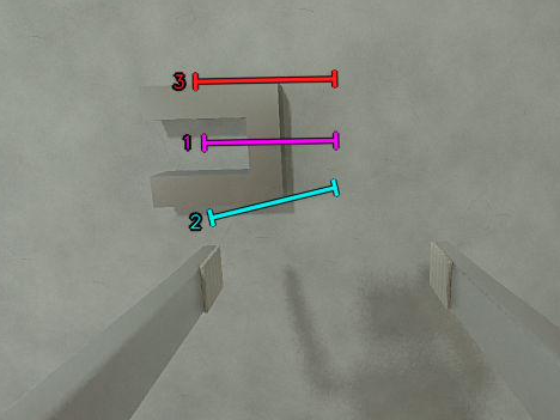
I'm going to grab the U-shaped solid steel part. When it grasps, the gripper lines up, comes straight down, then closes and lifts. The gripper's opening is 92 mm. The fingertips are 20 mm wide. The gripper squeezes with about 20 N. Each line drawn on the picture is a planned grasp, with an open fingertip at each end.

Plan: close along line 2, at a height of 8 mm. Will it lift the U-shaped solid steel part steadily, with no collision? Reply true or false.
false
